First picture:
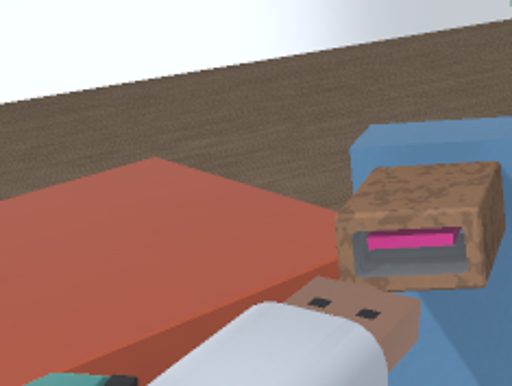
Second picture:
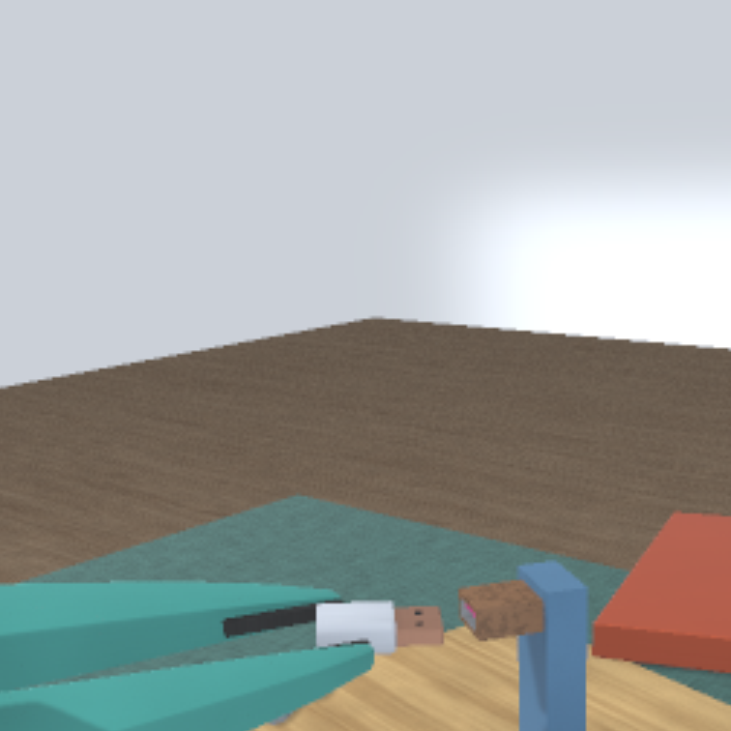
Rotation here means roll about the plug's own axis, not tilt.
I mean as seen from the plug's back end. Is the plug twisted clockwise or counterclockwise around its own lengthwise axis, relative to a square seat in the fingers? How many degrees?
0°
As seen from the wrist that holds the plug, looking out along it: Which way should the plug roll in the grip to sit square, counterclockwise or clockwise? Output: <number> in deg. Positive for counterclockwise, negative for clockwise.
0
